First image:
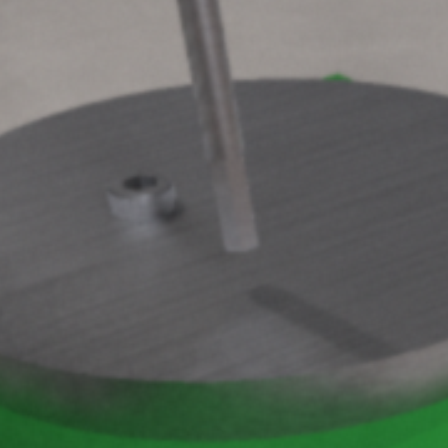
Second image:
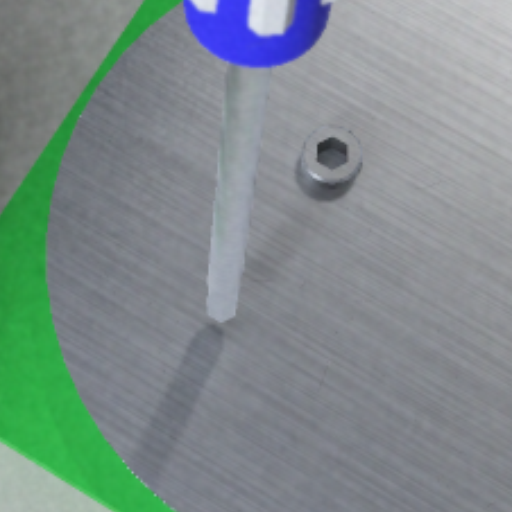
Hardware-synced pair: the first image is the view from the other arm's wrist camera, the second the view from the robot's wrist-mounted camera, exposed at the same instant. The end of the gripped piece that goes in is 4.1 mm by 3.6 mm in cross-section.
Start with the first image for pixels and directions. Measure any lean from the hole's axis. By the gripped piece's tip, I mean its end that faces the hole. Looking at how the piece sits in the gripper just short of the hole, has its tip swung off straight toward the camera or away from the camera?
Its tip has swung 7° toward the camera.
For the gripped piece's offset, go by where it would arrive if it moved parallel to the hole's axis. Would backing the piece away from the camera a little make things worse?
No
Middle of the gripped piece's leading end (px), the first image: [241, 246]
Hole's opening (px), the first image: [139, 182]
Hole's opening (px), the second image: [332, 153]
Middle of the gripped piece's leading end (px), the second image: [221, 308]
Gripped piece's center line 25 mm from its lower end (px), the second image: [229, 237]
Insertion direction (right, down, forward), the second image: [0.02, 0.26, 0.96]
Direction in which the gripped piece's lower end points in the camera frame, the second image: [-0.05, 0.38, 0.93]
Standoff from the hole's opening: 1.4 mm
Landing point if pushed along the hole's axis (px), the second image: [221, 310]
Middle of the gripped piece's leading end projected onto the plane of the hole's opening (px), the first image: [243, 258]
